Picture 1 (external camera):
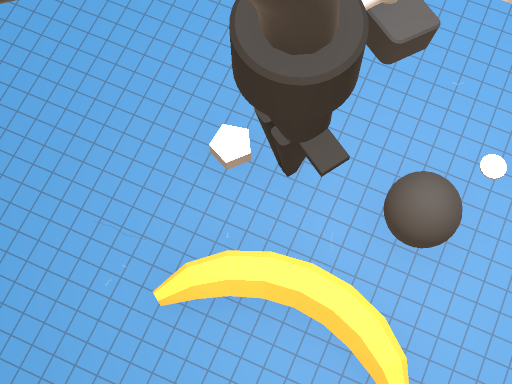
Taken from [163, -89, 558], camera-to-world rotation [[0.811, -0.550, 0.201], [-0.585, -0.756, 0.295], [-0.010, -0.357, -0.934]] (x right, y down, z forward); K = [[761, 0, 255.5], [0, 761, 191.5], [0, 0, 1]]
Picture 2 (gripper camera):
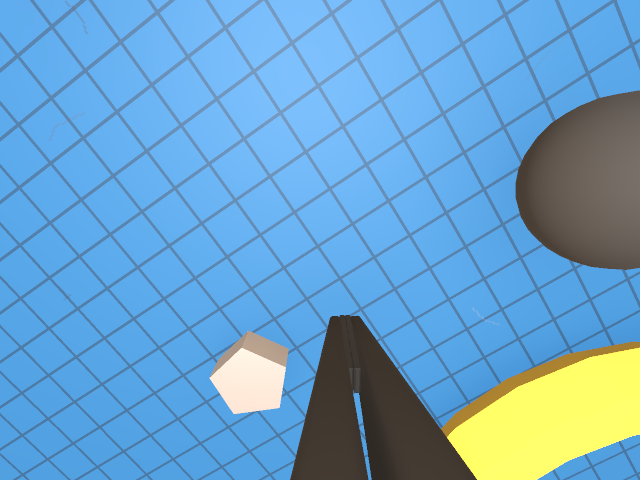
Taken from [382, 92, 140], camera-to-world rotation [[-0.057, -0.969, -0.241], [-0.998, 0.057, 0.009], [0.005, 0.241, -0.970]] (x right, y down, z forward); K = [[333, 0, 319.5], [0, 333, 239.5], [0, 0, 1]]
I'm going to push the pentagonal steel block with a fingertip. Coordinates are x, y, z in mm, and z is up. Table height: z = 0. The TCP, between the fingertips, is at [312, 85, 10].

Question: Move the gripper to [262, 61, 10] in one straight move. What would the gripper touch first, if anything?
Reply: Nothing

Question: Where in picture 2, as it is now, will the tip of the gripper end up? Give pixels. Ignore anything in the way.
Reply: [398, 419]

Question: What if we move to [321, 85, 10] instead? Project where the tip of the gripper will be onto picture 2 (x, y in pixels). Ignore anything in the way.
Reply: [344, 305]

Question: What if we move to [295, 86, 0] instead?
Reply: [340, 347]

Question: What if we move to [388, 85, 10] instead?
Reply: [336, 140]
